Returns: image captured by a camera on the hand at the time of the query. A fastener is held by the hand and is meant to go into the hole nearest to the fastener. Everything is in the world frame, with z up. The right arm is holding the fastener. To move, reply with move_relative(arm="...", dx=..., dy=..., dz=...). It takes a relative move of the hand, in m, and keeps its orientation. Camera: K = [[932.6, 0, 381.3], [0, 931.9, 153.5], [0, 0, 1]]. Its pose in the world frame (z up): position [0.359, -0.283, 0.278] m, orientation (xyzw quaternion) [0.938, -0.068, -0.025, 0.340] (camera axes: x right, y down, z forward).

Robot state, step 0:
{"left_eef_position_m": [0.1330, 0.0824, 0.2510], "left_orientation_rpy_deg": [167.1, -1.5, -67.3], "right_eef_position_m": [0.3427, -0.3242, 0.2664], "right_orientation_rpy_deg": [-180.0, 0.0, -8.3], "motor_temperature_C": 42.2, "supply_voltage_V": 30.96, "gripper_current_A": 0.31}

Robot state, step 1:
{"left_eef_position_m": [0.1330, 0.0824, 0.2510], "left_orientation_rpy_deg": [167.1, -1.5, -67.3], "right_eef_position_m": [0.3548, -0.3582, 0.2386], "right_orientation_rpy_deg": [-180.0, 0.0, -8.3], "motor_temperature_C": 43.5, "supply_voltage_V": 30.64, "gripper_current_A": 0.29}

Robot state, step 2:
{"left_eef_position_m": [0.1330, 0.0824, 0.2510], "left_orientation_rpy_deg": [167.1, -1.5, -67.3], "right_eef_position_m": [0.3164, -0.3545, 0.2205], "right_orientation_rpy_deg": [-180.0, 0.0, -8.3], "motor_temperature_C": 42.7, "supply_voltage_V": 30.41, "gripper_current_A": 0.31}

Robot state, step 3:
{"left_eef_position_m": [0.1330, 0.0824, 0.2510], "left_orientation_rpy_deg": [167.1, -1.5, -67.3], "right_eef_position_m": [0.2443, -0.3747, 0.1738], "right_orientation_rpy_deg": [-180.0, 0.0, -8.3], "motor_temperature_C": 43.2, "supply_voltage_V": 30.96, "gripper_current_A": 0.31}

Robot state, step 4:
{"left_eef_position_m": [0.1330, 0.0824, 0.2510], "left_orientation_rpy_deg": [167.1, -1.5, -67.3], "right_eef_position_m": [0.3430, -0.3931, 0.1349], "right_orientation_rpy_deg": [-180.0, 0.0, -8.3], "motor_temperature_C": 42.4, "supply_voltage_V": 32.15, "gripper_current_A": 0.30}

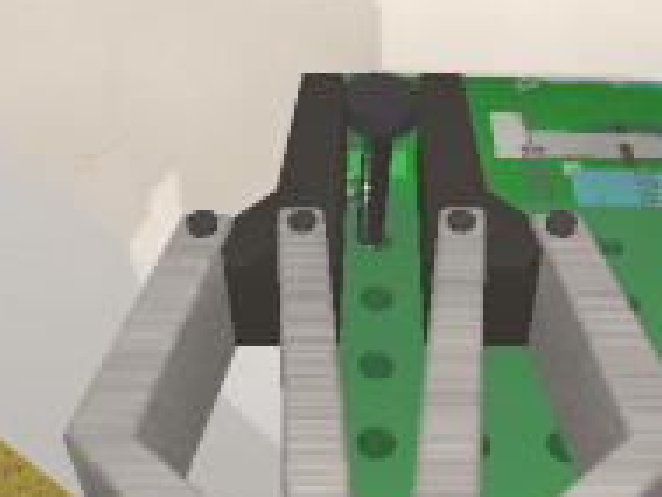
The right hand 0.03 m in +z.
move_relative(arm="right", dx=0.0000, dy=0.0000, dz=0.0300)

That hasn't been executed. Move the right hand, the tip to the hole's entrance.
move_relative(arm="right", dx=-0.0010, dy=-0.0169, dz=0.0018)
